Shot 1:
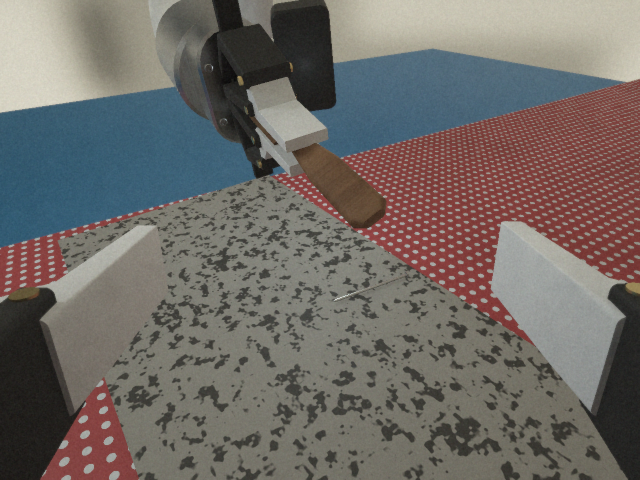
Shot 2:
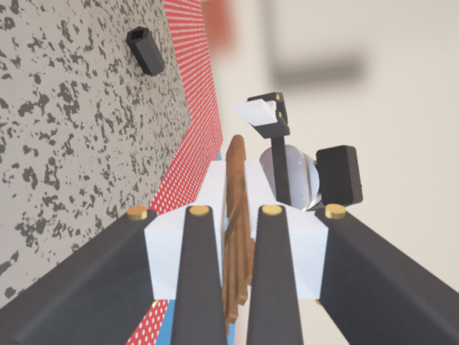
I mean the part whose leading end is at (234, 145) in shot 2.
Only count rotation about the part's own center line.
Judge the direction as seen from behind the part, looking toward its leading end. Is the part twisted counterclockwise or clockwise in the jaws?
clockwise
